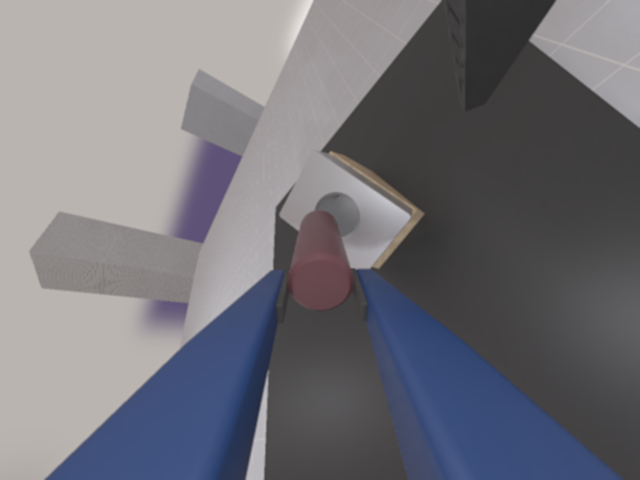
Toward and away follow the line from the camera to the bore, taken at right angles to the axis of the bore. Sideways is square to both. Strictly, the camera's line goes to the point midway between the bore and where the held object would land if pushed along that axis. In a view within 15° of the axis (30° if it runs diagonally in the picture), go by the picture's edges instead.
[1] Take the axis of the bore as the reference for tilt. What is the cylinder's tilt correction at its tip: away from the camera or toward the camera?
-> The tip needs 18.9° toward the camera.
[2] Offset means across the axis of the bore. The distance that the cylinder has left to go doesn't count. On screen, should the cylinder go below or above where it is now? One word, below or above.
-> above
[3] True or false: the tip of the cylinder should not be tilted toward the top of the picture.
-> True
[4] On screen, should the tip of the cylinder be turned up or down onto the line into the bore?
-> down
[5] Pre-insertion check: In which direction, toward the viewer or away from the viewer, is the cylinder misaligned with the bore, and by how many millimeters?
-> Away from the viewer, 11.6 mm
